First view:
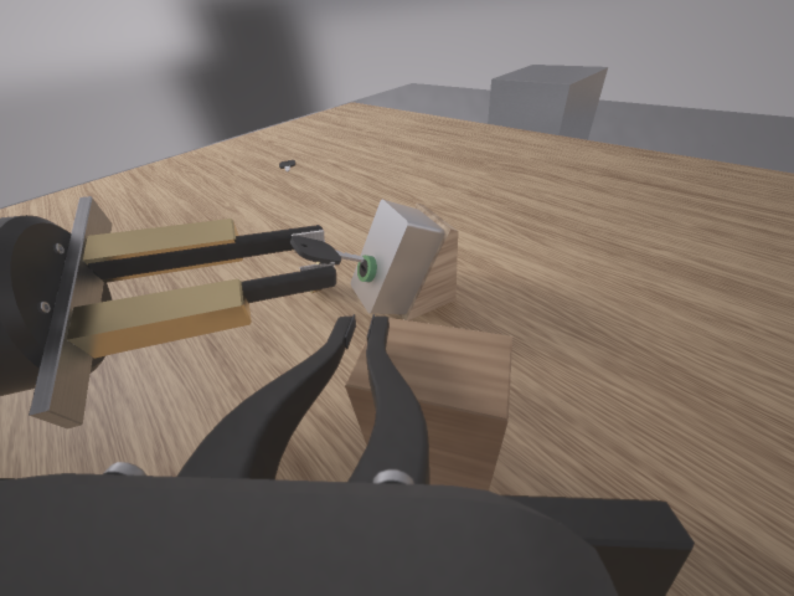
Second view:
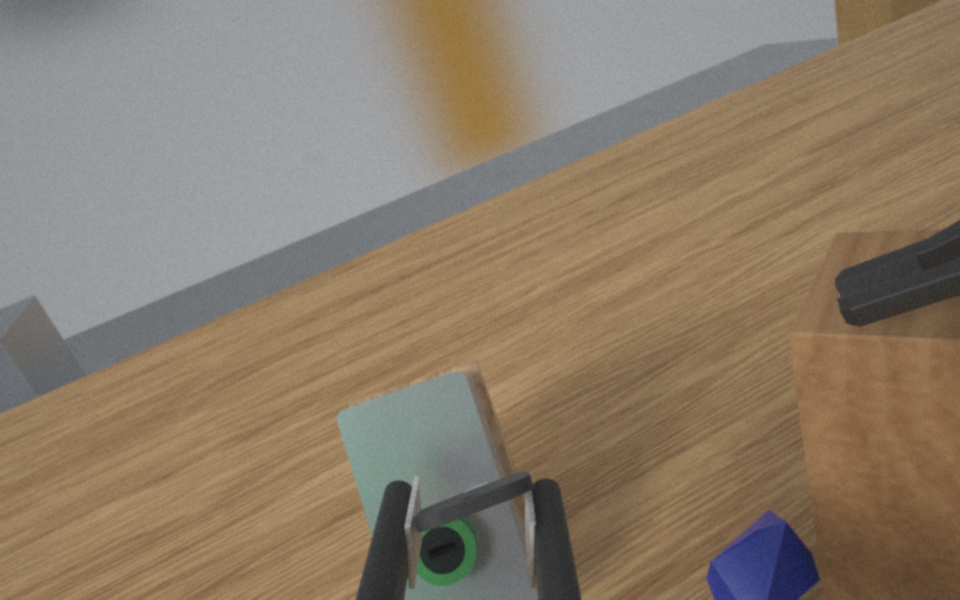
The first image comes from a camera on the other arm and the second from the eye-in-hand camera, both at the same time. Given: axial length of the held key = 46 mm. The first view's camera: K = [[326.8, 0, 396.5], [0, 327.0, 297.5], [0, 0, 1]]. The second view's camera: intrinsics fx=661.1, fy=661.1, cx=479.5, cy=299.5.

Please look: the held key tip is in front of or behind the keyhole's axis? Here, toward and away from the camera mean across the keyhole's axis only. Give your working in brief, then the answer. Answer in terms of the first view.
The first view: tip at (363, 259), keyhole at (363, 268)
The second view: tip at (476, 489), keyhole at (442, 550)
Let g be the gap along the axis, d the offset away from the first view's camera, and s the offset downward in the first view
s ≈ -6.0 mm
In the first view it looks 0.9 mm out along the axis: 0.88 g + 0.48 d + 0.01 s = 0.9
In the second view it looks -17.4 mm out along the axis: 0.26 g + 0.89 d + 0.36 s = -17.4
Solving: g = 12.4 mm, d = -20.7 mm
Final answer: In front

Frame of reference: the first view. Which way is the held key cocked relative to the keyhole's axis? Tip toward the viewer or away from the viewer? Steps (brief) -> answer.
If it were straight, the held key would be seen about 61° from end-on
It's seen about 56° from end-on
Its back end leans 61 - 56 = 5° toward the viewer, so its tip points away from the viewer
Final answer: Away

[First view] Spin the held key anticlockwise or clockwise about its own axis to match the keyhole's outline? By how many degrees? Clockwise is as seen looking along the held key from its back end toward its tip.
1° clockwise

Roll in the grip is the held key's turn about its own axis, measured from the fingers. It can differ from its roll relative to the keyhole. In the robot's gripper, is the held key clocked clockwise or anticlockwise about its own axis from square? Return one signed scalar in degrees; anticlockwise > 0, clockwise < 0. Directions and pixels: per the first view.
19

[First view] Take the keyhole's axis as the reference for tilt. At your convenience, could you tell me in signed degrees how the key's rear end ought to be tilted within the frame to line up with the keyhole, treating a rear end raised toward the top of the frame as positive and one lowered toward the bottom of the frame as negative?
-2°
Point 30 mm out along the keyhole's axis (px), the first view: (323, 263)
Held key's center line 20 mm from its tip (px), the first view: (335, 254)
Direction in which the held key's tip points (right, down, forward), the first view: [0.75, 0.08, 0.65]
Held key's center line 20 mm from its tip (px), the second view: (475, 495)
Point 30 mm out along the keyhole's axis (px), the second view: (428, 583)
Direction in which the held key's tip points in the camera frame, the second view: [0.01, 0.21, 0.98]
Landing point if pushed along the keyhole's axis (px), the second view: (478, 481)
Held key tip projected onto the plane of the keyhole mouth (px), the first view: (379, 261)

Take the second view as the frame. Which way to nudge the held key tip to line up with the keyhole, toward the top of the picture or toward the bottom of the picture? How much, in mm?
18.9 mm down

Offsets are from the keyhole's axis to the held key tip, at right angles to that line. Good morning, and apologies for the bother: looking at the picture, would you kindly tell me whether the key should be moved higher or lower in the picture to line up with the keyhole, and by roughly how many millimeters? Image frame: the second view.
Lower, by 18.9 mm
